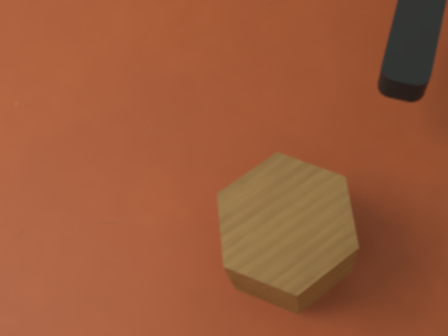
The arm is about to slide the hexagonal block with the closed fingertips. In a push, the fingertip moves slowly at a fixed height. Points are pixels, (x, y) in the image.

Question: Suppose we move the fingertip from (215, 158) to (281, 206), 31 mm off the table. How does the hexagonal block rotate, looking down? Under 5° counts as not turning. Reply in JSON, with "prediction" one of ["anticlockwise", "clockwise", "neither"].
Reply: {"prediction": "clockwise"}
